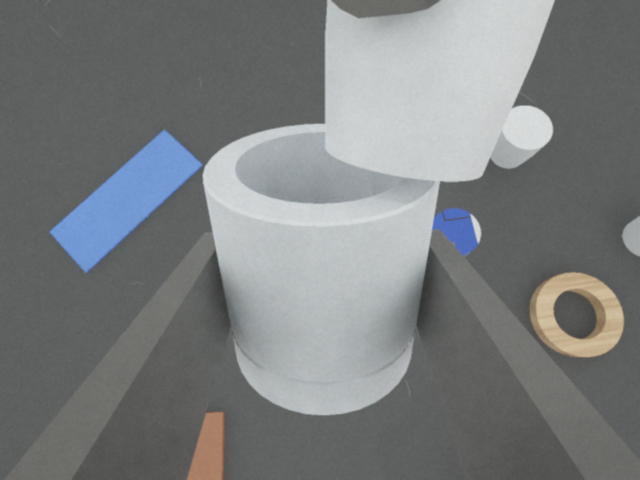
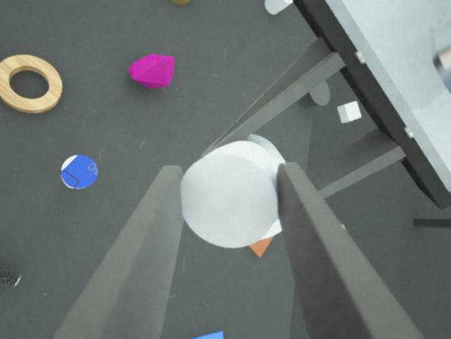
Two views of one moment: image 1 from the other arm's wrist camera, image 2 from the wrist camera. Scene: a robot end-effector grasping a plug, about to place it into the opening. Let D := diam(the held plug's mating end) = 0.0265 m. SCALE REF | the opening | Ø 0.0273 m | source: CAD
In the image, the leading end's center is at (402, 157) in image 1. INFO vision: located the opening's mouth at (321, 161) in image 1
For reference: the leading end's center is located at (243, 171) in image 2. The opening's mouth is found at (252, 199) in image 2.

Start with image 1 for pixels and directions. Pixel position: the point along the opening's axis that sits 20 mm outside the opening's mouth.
(319, 21)

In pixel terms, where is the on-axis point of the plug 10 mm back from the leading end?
(417, 85)

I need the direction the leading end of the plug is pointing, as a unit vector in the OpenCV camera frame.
[-0.12, 0.90, 0.41]

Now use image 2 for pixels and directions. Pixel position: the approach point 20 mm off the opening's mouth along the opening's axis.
(257, 222)

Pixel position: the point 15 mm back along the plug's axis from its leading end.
(236, 184)

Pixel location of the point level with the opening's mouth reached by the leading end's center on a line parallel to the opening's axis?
(243, 169)

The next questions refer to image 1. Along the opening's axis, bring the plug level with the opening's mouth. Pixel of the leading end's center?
(400, 173)

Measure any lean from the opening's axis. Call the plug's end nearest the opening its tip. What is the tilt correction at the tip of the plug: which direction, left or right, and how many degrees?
Right, 6.8°

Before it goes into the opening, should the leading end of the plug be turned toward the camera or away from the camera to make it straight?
away

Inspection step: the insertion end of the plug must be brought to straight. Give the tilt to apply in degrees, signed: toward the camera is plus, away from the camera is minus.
-10.6°

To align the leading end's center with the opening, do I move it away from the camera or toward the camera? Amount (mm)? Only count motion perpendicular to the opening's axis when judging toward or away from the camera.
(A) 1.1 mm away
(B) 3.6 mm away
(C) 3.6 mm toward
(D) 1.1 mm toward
B
